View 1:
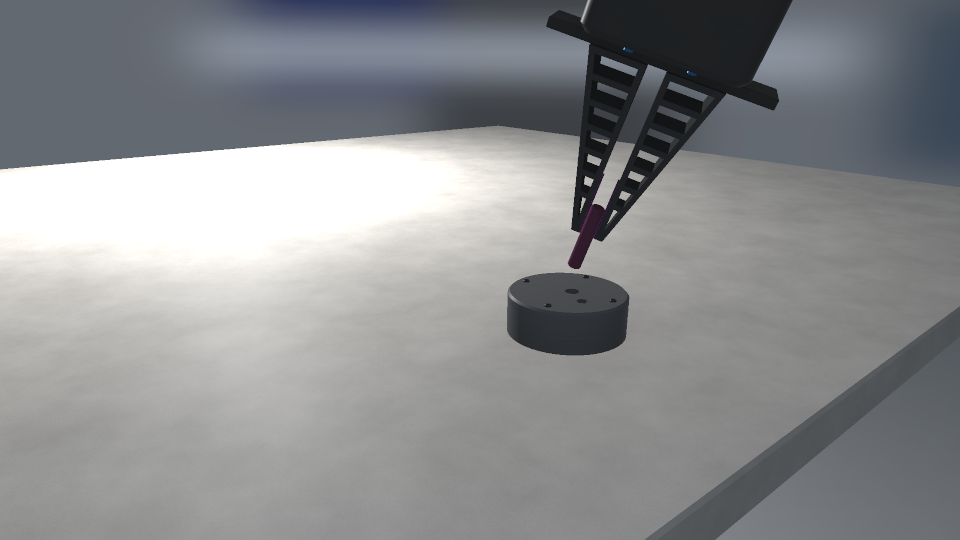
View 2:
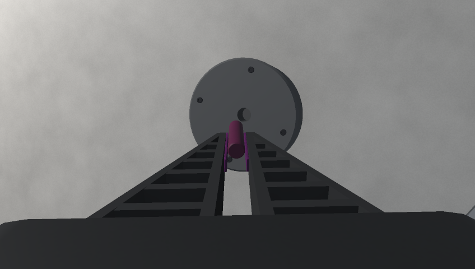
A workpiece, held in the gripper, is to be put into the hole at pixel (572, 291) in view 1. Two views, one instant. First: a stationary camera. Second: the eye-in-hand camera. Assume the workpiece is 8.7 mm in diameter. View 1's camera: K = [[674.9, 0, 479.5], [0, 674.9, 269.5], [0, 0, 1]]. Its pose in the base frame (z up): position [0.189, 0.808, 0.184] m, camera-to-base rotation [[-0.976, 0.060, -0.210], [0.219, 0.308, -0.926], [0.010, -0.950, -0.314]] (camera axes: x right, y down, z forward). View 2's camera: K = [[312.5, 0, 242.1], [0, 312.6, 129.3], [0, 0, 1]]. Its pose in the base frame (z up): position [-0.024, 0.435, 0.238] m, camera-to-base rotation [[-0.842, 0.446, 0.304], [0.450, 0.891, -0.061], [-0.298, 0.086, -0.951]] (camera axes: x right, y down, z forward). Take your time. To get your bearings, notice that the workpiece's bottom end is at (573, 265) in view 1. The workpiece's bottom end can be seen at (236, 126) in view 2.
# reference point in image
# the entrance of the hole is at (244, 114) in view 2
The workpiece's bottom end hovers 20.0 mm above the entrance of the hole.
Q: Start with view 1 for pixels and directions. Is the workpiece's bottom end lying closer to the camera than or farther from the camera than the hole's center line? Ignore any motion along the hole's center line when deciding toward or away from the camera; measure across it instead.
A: closer

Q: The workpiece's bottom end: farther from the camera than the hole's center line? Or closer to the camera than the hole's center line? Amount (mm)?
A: 7 mm closer

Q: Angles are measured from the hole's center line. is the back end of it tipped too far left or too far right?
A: right

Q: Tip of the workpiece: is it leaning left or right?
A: Left.

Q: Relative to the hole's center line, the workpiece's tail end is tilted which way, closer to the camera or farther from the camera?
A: closer

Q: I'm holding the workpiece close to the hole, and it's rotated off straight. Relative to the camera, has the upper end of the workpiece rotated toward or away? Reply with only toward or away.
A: toward
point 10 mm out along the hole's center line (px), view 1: (573, 276)
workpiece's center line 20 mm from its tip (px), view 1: (584, 240)
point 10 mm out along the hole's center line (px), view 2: (239, 115)
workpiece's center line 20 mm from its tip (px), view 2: (236, 136)
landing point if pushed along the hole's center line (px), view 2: (245, 124)
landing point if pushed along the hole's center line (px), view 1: (572, 294)
